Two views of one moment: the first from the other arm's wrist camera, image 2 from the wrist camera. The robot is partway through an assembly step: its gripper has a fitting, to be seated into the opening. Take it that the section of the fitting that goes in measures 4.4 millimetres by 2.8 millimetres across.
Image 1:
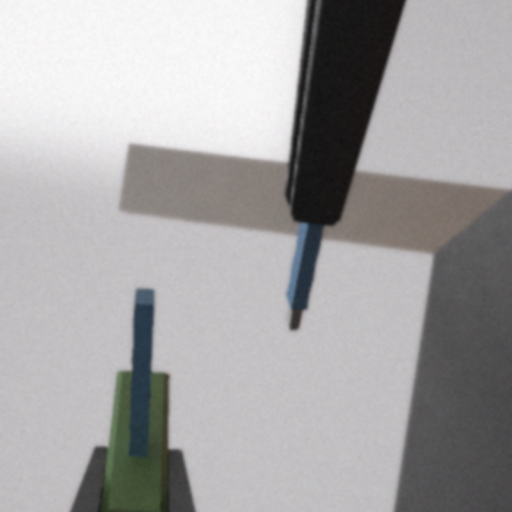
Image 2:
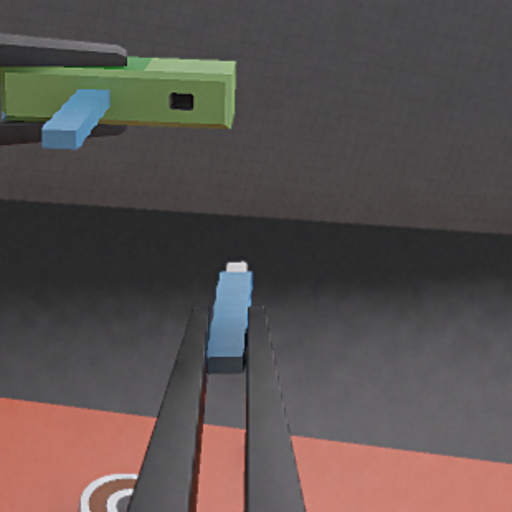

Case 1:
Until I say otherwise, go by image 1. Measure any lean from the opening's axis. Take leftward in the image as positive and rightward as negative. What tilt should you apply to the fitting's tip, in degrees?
-3°
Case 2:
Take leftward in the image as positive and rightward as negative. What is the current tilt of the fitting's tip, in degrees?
3°
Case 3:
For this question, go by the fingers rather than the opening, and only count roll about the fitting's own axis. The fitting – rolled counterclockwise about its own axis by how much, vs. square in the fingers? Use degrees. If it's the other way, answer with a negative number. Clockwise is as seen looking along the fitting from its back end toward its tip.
4
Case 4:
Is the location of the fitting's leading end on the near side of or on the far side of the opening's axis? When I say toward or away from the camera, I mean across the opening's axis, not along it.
far side
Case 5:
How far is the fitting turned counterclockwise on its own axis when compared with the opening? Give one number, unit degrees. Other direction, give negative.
4
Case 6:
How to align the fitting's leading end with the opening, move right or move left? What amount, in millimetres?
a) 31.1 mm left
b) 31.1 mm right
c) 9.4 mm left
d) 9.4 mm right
a
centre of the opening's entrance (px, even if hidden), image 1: (142, 393)
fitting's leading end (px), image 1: (291, 326)
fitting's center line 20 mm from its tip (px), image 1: (307, 245)
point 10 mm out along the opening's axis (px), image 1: (143, 354)
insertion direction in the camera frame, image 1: [-0.08, 0.86, 0.51]
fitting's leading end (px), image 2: (237, 266)
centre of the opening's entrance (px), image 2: (181, 101)
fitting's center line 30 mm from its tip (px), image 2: (228, 338)
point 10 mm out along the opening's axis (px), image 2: (176, 112)
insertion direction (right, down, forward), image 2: [-0.01, -0.30, 0.95]
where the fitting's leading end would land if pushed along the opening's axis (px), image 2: (239, 247)
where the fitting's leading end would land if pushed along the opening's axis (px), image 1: (285, 368)
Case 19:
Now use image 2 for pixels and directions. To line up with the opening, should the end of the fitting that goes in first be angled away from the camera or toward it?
away
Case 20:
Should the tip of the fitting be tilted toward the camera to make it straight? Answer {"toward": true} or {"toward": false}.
{"toward": false}
